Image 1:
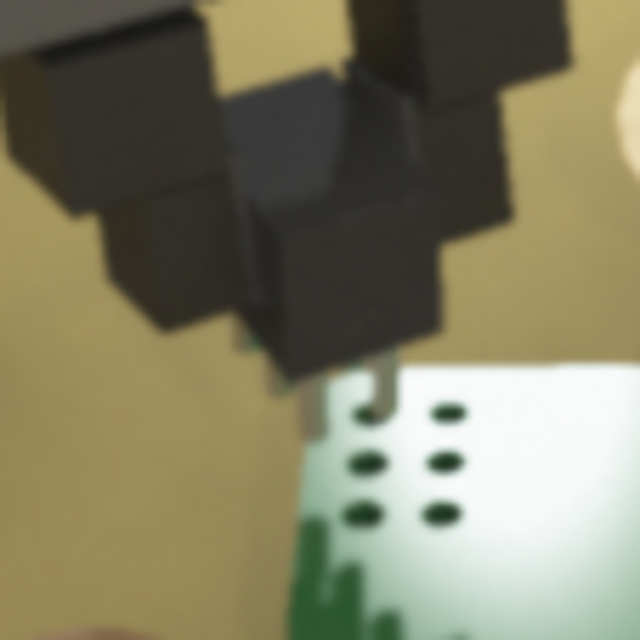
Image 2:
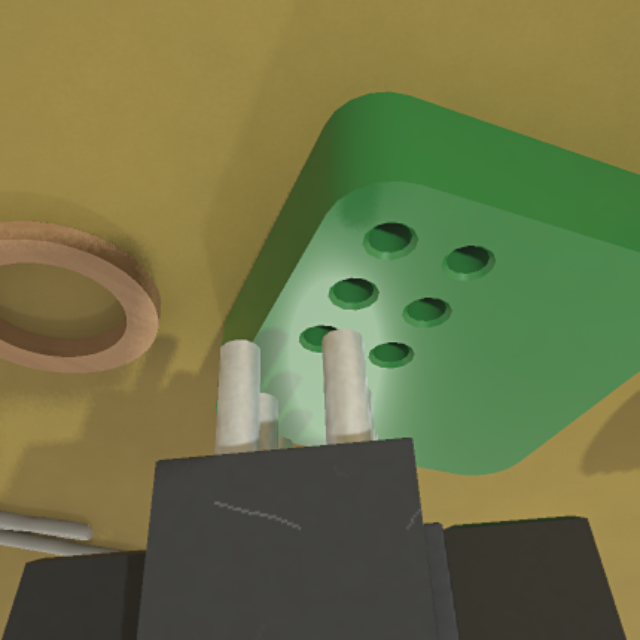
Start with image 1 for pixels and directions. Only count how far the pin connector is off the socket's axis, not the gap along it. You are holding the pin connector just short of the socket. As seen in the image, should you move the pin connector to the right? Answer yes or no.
Yes
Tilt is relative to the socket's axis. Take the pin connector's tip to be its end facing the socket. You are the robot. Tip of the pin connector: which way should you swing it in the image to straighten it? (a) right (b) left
a
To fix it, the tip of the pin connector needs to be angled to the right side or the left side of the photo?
It needs to be angled to the right side.
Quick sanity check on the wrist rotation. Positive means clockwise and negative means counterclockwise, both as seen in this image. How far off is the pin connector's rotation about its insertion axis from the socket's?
-30°
